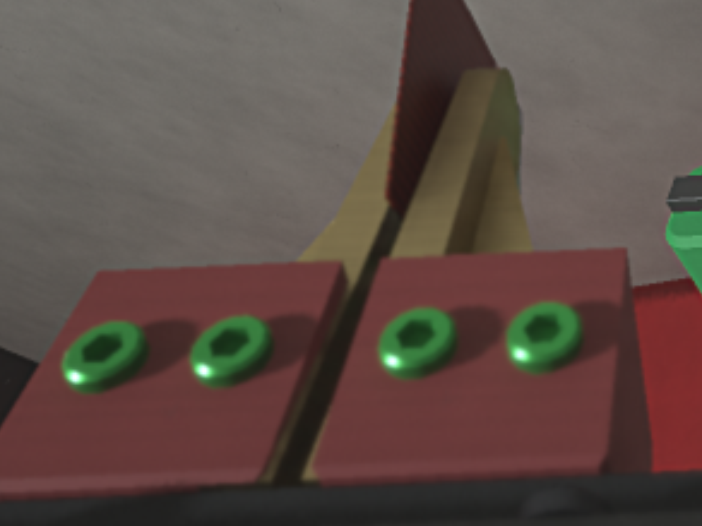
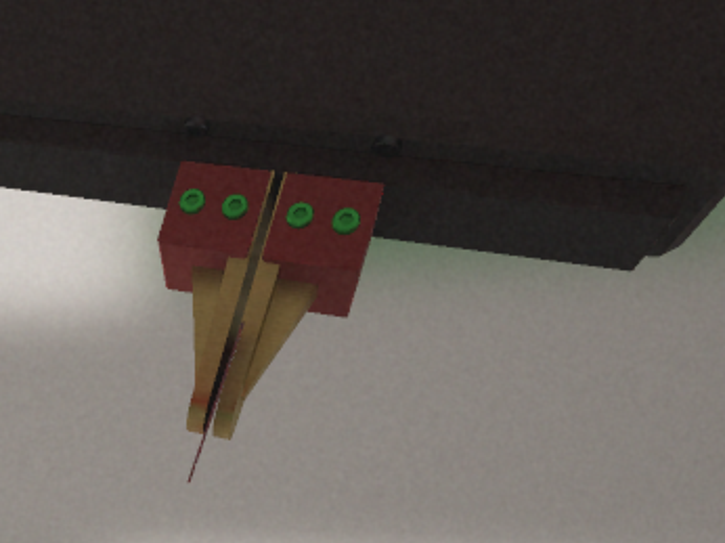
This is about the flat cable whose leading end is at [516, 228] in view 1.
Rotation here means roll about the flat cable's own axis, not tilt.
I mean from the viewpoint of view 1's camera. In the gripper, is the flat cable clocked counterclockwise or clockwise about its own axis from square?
counterclockwise
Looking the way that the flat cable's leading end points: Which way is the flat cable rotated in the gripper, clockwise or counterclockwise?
counterclockwise
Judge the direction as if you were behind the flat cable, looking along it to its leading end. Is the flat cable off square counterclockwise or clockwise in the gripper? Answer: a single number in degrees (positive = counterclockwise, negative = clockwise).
4.0
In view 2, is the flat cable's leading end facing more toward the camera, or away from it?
toward
